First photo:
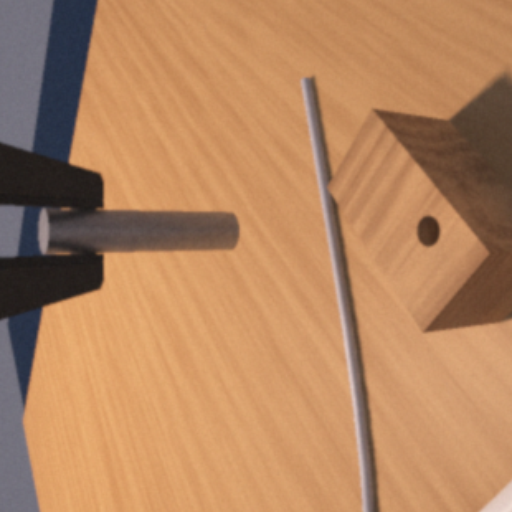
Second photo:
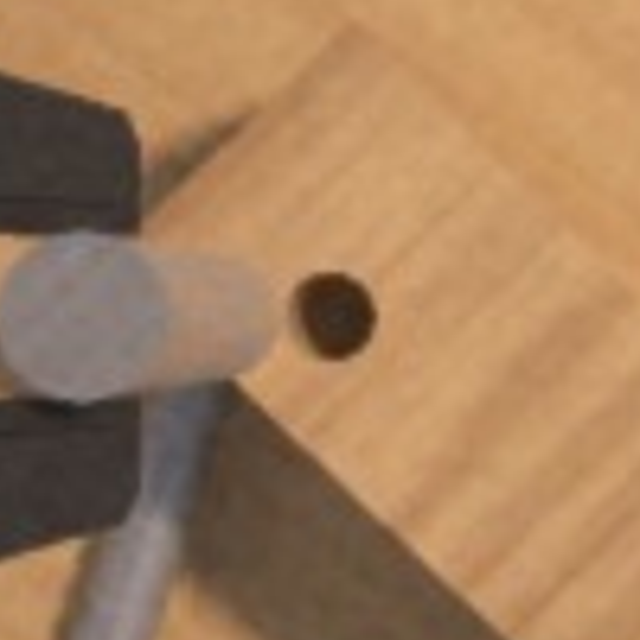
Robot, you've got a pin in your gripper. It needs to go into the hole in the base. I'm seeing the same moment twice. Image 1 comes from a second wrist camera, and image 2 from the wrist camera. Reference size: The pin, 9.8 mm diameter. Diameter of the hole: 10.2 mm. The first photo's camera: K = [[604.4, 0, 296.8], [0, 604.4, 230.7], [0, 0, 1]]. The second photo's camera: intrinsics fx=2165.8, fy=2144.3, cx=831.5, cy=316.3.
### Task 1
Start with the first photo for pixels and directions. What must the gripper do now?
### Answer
It's lined up and straight, so guide it straight in.
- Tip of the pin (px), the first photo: (230, 231)
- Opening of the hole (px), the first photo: (428, 231)
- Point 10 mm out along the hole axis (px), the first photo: (405, 231)
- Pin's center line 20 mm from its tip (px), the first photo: (155, 231)
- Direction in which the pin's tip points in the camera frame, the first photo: [0.83, 0.00, 0.56]
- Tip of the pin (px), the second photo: (216, 317)
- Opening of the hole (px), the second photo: (330, 316)
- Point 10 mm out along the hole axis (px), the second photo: (318, 316)
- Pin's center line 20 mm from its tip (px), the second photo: (166, 317)
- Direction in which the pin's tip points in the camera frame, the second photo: [-0.11, 0.00, 0.99]
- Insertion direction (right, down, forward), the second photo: [-0.11, 0.00, 0.99]
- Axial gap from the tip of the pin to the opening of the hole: 72.3 mm
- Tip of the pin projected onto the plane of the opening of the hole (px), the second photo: (329, 317)
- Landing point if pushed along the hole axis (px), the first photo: (428, 231)
